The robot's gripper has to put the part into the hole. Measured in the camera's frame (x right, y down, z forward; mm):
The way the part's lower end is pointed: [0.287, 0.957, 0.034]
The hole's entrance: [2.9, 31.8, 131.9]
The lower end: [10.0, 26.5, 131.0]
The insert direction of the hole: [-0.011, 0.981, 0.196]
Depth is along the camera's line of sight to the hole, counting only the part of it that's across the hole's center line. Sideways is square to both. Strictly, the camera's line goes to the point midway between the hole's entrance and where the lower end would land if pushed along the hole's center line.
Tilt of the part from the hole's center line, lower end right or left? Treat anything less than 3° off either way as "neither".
right
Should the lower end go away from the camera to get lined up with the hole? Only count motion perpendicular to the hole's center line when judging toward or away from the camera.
no
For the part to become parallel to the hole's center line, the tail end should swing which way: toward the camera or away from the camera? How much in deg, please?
toward, 8°
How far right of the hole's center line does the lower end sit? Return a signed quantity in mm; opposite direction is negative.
7.0
